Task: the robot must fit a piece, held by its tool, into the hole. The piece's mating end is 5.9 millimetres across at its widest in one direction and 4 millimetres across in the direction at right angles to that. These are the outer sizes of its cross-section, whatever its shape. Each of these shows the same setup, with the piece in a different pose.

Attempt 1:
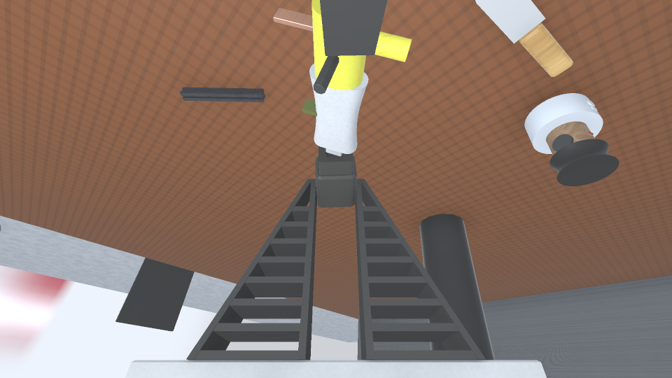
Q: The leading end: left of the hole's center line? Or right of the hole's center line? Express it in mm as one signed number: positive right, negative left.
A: -0.2
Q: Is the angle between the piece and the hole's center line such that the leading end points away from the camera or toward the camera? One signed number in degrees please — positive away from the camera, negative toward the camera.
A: 17
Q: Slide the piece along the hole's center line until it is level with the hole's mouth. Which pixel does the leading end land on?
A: [335, 152]
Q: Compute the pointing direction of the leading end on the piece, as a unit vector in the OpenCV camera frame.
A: [-0.03, 0.42, 0.90]

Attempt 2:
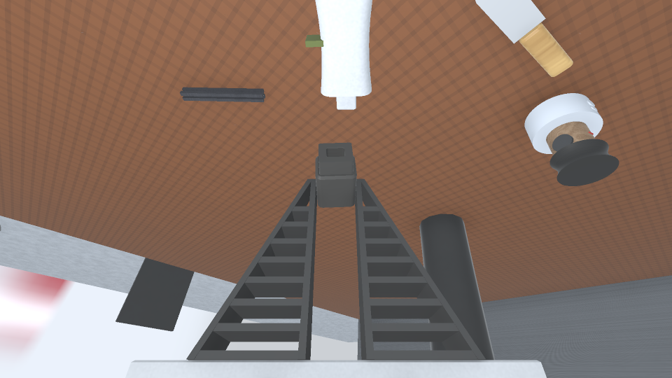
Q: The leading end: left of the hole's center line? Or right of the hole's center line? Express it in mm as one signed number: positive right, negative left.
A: 3.5
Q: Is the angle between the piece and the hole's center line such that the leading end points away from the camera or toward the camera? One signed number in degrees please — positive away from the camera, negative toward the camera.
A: -1
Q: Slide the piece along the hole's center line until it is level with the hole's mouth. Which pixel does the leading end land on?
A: [345, 152]
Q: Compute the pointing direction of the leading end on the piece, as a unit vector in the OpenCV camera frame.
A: [0.05, 0.68, 0.73]

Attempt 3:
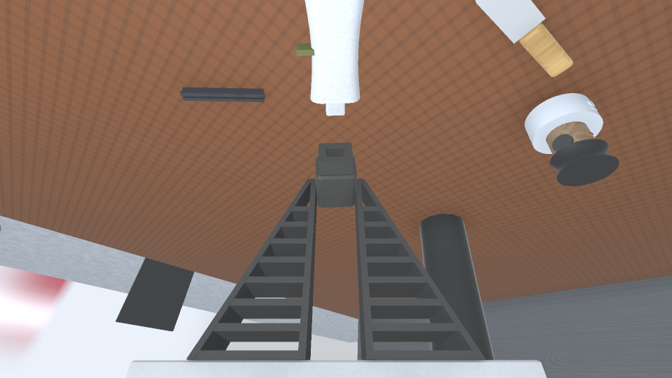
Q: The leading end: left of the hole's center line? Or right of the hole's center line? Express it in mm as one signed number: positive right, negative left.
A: 0.0
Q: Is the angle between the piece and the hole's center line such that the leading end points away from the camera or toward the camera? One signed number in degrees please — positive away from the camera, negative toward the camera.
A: 0
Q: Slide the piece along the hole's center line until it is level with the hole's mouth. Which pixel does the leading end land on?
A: [335, 152]
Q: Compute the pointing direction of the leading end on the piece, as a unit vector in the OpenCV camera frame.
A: [0.00, 0.67, 0.74]

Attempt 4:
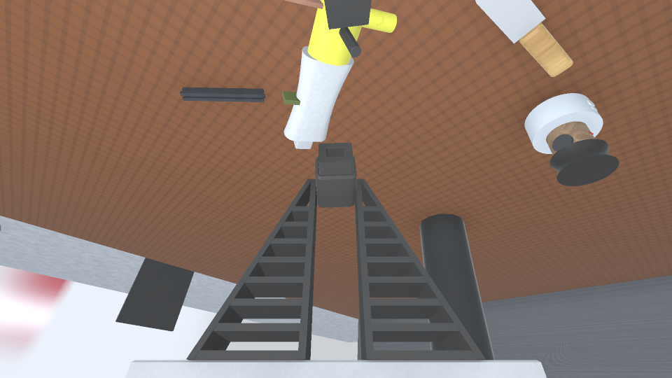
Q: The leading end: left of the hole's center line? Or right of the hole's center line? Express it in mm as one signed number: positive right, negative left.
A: -11.7
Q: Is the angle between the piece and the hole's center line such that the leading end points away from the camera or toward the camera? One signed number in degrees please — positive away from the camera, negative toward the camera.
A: 4
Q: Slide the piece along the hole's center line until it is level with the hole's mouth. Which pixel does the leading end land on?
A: [302, 147]
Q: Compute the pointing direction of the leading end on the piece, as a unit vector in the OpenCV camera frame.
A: [-0.30, 0.61, 0.73]

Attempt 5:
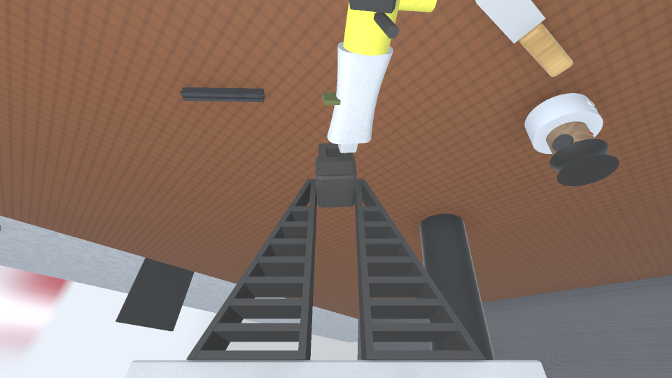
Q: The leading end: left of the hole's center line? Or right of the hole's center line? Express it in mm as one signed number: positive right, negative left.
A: 4.0
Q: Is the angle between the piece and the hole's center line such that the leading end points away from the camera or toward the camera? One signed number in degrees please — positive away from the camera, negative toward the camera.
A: -1
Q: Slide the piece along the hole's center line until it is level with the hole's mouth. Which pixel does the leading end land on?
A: [346, 155]
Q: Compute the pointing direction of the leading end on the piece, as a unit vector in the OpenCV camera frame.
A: [-0.12, 0.68, 0.73]

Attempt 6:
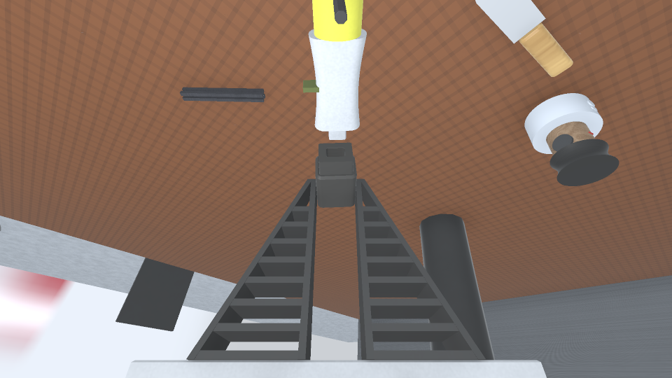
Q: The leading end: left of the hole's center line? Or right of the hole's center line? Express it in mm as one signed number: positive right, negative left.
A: 0.6
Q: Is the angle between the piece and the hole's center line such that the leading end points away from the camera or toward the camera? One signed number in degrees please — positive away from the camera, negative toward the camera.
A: 3
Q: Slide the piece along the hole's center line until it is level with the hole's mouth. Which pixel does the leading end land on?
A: [337, 148]
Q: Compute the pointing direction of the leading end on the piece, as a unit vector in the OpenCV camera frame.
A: [0.00, 0.64, 0.77]

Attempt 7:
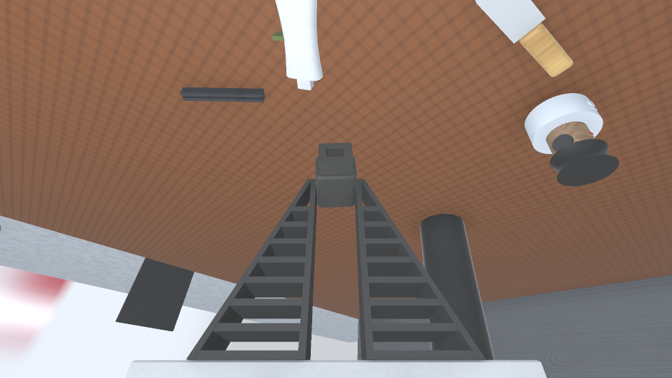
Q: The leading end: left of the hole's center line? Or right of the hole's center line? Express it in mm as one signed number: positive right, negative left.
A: -10.0
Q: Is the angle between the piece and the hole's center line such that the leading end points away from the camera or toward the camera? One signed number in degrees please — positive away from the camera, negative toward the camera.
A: 2
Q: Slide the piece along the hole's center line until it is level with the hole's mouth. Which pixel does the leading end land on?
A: [307, 103]
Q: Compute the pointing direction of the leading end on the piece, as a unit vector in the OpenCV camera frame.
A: [0.02, 0.65, 0.76]

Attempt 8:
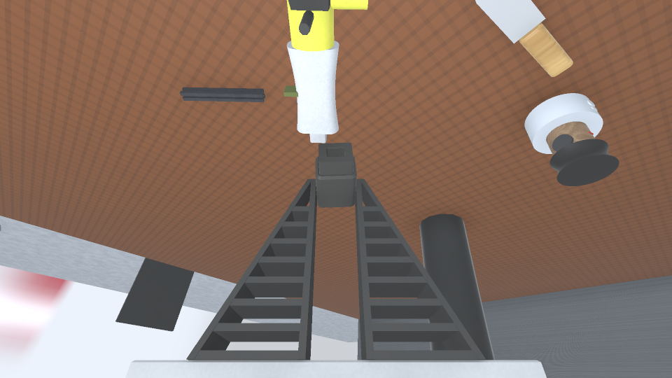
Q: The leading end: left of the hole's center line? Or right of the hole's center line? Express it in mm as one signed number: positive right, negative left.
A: -6.0
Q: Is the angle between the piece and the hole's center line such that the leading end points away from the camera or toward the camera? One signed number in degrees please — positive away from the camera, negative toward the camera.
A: 0
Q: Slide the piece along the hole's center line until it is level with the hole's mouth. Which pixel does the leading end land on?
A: [318, 139]
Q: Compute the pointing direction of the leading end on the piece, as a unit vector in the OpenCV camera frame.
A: [0.00, 0.67, 0.74]
